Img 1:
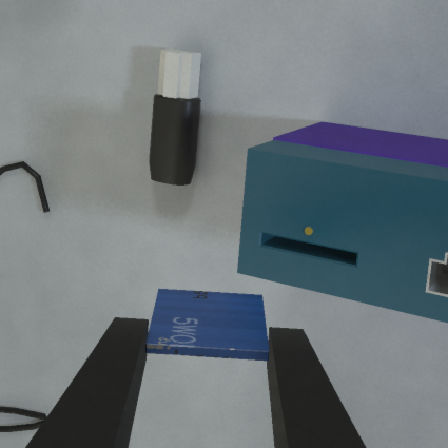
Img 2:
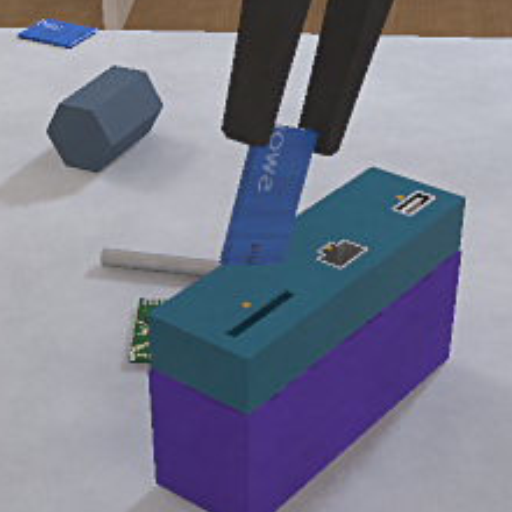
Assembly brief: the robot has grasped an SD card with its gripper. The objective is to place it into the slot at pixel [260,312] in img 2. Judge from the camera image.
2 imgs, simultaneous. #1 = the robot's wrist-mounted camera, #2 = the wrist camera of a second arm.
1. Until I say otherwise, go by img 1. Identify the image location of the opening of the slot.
[307, 249]

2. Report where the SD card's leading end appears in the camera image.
[210, 295]

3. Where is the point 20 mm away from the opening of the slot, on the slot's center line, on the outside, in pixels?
[276, 270]

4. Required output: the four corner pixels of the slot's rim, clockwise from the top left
[261, 233], [356, 254], [355, 265], [260, 244]

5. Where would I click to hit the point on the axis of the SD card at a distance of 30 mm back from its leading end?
[207, 348]

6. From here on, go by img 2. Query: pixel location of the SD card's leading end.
[251, 263]

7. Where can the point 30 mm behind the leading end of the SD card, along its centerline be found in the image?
[285, 135]

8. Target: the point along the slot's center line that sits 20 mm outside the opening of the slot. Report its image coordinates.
[261, 243]

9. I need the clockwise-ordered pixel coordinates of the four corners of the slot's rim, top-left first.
[225, 332], [285, 289], [294, 293], [234, 336]

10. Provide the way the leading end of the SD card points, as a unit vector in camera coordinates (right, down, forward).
[-0.25, 0.92, 0.30]

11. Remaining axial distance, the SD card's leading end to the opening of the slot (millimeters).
24 mm

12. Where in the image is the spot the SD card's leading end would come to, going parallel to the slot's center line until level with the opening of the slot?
[251, 348]

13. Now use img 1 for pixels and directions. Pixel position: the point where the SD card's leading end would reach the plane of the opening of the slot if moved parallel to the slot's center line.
[252, 268]

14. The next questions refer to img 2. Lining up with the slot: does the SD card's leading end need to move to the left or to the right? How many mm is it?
right, 2 mm

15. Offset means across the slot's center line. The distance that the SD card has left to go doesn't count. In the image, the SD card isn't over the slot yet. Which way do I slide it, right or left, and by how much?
Right, 2 mm

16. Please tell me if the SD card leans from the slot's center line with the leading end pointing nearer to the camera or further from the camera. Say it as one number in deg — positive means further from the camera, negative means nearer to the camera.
-21

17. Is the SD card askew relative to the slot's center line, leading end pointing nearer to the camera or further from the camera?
nearer

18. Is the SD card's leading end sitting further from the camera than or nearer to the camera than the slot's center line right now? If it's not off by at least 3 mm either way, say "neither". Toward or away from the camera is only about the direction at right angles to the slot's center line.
nearer

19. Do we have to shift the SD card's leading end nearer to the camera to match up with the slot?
no

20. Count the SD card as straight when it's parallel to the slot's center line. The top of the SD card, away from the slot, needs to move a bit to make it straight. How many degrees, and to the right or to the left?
15° to the left

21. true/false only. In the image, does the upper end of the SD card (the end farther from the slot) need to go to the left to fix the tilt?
true

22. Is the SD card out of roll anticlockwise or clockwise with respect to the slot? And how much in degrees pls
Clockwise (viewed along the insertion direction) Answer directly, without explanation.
anticlockwise, 1 degree
